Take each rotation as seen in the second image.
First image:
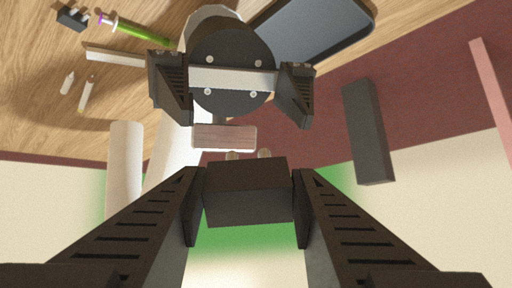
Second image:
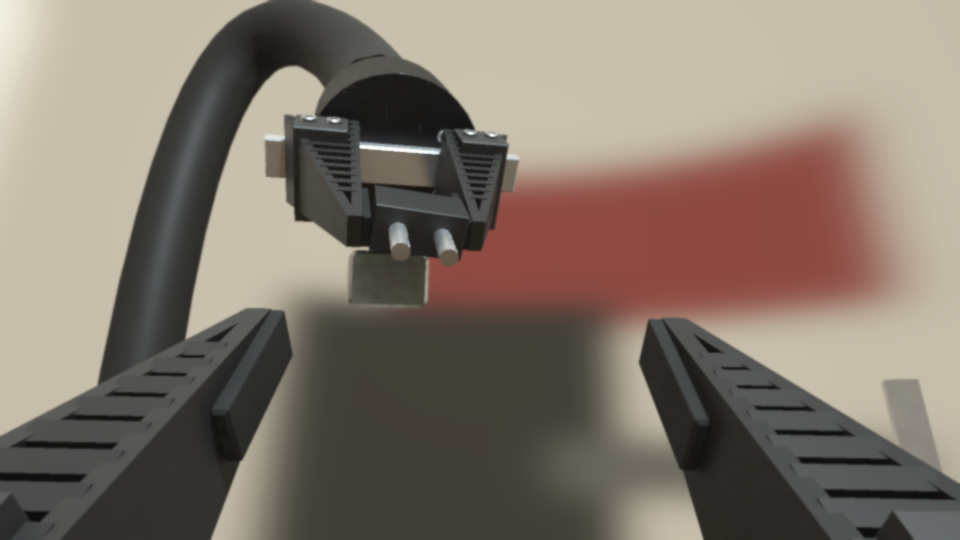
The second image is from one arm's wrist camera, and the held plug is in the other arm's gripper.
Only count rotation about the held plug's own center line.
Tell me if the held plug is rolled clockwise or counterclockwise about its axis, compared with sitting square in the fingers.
Clockwise
